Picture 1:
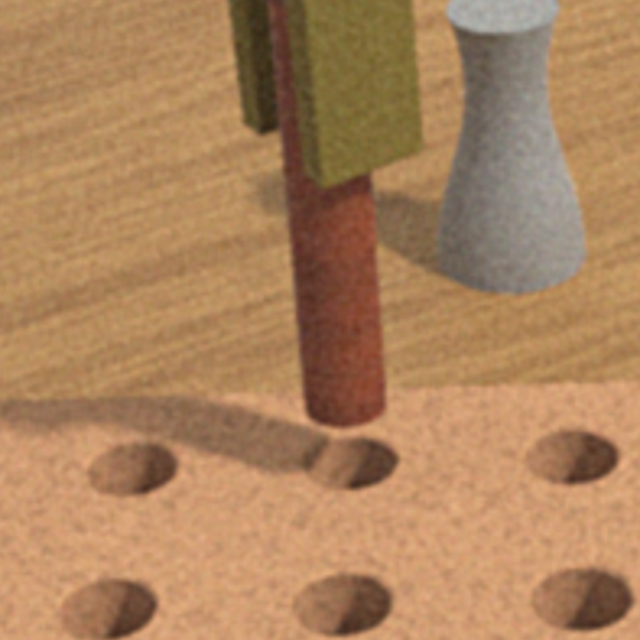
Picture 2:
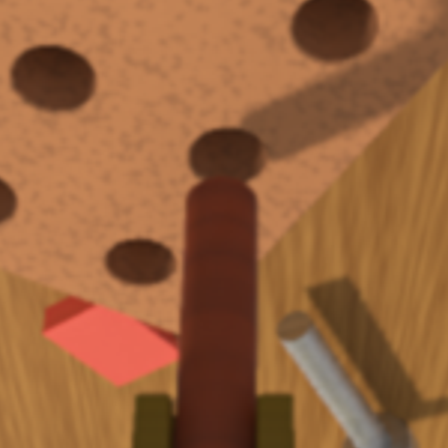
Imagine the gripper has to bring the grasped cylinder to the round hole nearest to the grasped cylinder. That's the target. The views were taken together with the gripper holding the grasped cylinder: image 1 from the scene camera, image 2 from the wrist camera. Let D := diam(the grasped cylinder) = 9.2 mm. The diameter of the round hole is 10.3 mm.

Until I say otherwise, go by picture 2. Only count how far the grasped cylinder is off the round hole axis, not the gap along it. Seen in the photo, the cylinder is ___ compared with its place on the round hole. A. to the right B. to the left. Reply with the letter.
B
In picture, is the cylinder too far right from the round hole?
No
